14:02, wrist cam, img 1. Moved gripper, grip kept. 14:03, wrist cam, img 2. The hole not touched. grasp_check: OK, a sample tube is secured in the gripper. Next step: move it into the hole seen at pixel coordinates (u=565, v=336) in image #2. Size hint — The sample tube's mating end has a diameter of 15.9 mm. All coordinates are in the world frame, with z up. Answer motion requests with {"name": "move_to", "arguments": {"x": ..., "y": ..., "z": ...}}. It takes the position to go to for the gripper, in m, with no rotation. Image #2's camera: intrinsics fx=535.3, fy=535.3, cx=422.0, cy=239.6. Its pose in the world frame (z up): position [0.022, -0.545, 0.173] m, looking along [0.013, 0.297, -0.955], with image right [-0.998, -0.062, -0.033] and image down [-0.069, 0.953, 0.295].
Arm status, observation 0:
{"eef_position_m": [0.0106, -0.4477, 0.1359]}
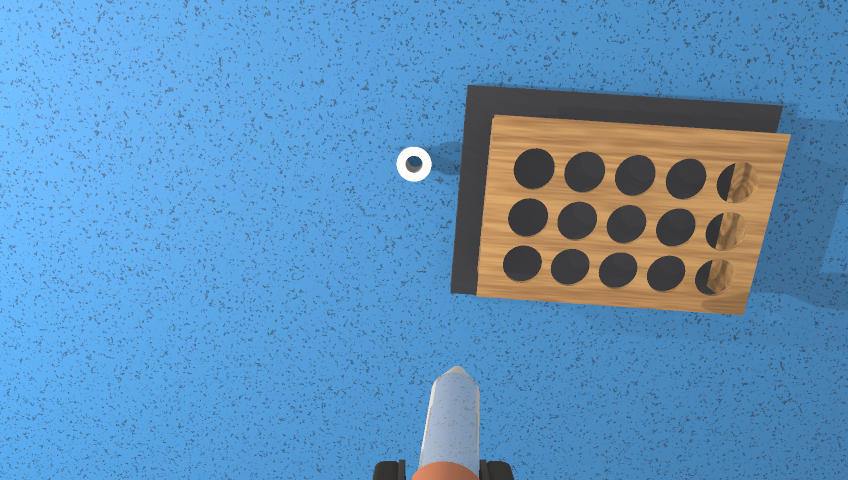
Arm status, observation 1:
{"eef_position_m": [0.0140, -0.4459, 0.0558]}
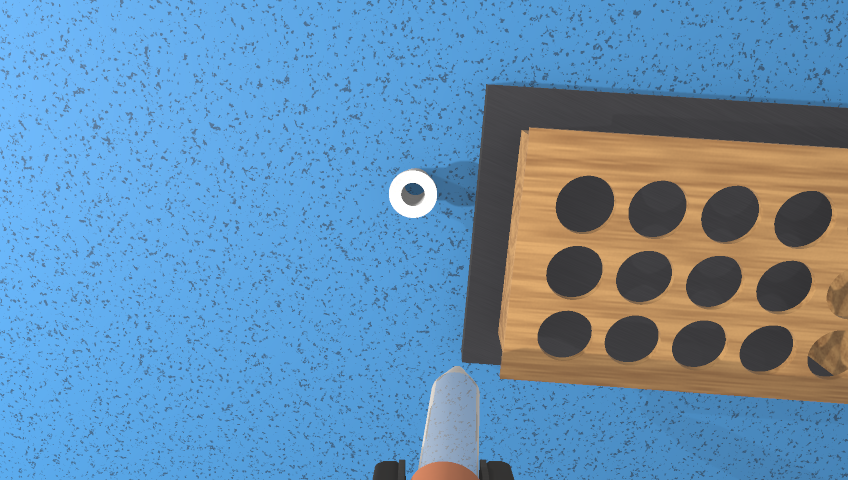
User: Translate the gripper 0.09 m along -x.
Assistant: {"name": "move_to", "arguments": {"x": -0.0760, "y": -0.4459, "z": 0.0558}}

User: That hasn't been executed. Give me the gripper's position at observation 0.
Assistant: [0.0106, -0.4477, 0.1359]

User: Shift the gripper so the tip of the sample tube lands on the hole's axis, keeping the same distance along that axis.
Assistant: {"name": "move_to", "arguments": {"x": -0.0237, "y": -0.4593, "z": 0.0558}}
